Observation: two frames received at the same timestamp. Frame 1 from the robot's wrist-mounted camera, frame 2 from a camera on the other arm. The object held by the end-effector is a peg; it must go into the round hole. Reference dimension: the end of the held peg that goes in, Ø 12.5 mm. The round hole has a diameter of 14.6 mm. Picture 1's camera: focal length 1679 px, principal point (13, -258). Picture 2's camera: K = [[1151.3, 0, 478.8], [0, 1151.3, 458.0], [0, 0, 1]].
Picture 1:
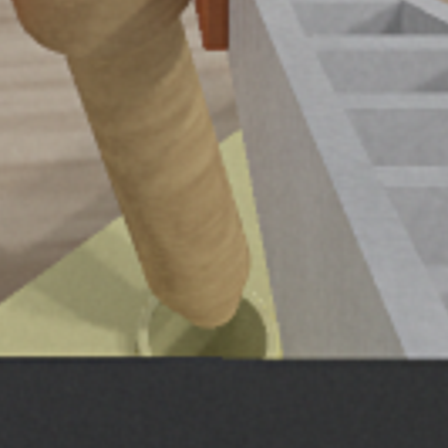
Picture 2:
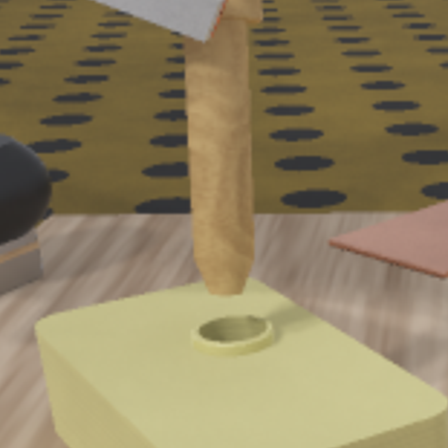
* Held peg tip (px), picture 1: (209, 302)
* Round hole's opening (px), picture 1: (207, 336)
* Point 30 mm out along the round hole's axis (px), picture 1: (216, 178)
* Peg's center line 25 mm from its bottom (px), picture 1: (166, 169)
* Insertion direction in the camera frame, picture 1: [0.04, 0.79, 0.61]
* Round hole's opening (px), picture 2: (232, 328)
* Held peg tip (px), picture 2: (225, 293)
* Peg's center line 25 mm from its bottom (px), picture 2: (221, 171)
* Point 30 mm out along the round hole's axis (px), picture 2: (217, 189)
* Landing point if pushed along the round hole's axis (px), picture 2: (229, 328)
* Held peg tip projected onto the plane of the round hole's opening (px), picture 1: (207, 340)

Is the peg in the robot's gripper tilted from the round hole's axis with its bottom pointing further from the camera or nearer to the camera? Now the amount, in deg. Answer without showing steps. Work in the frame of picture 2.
12° nearer

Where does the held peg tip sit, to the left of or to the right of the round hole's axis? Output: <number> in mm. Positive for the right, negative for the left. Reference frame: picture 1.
0.1
